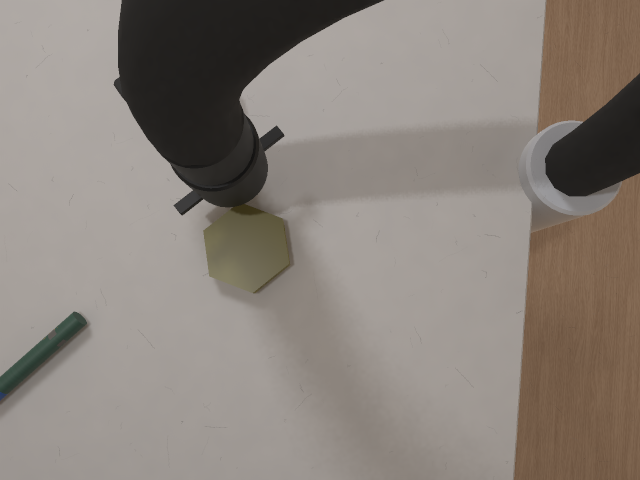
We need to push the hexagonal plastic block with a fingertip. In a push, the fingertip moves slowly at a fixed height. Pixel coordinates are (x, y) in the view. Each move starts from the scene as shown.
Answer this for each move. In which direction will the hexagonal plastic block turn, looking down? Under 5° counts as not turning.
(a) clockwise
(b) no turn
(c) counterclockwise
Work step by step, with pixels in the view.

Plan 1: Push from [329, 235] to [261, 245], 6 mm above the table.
Center of mass: [247, 248]
The line of the push goes through the center of mass.
That leaves almost no lever to turn it.
Answer: b

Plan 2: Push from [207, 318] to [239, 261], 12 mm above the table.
Center of mass: [247, 248]
The line of the push goes through the center of mass.
That leaves almost no lever to turn it.
Answer: b

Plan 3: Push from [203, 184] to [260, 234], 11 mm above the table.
Center of mass: [247, 248]
Looking along the push, its line passes 17 mm left of the center of mass.
Pushing on the left turns it clockwise.
Answer: a

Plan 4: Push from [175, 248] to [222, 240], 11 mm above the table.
Center of mass: [247, 248]
Looking along the push, its line passes 10 mm left of the center of mass.
Pushing on the left turns it clockwise.
Answer: a

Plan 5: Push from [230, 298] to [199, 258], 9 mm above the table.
Center of mass: [247, 248]
Looking along the push, its line passes 40 mm left of the center of mass.
Pushing on the left turns it clockwise.
Answer: a
